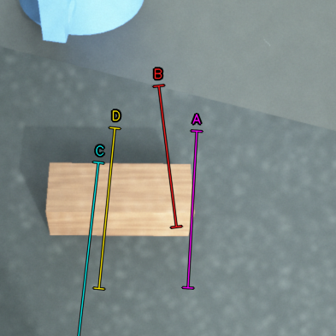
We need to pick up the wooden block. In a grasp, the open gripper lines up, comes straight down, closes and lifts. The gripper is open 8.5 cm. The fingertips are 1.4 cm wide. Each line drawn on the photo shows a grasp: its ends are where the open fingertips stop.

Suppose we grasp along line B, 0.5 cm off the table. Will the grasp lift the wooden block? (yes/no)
no
